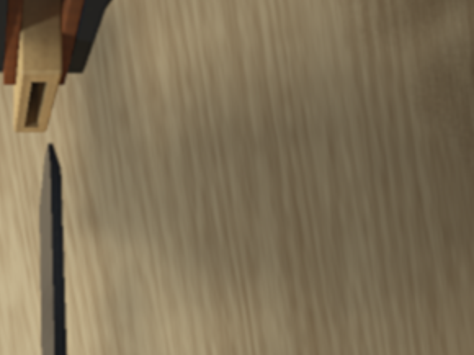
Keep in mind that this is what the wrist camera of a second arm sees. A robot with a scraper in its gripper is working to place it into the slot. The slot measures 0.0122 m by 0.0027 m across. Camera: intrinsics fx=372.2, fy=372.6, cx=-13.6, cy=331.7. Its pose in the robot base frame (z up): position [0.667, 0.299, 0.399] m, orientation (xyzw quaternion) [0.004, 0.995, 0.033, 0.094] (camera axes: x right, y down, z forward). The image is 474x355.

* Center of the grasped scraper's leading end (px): (48,151)
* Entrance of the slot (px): (35,106)
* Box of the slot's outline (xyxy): [24, 81, 48, 127]
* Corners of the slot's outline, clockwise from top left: (31,81), (48,81), (38,127), (24,127)
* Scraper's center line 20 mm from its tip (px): (50,252)
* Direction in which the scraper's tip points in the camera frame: [0.02, -0.97, 0.25]
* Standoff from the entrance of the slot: 7.3 mm
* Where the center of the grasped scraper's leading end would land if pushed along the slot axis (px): (48,112)
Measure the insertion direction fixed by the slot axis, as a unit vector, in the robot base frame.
[0.00, -0.99, -0.13]
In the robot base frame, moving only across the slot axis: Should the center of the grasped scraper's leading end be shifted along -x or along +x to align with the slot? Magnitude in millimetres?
2.3 mm +x
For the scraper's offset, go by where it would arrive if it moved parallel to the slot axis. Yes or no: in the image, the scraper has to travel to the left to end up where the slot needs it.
Yes
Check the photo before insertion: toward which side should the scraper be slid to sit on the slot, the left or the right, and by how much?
The left, 2.4 mm
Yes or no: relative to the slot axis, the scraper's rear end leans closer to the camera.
Yes
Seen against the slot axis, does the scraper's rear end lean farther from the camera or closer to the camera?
Closer
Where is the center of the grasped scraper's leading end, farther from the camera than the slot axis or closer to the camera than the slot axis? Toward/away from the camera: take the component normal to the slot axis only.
Farther
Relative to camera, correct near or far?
Near
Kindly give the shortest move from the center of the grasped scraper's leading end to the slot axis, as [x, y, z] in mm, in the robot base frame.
[2.3, -0.3, 1.9]
